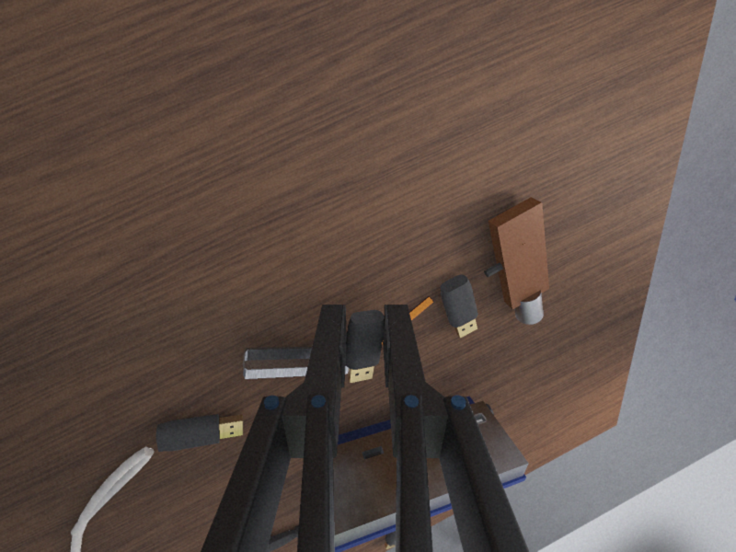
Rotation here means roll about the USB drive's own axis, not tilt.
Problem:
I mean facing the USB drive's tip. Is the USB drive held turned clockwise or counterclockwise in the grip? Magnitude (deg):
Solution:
18° clockwise
